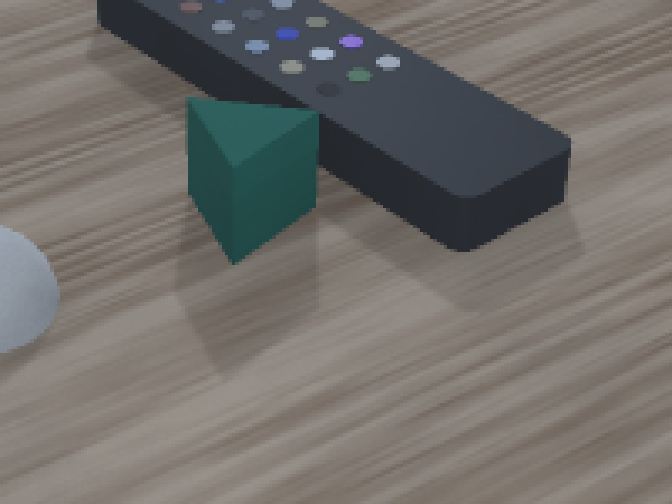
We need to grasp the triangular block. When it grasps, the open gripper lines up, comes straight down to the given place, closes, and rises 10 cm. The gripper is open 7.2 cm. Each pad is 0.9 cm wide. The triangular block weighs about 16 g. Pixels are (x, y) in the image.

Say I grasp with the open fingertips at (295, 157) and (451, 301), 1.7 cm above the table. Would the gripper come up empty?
Yes
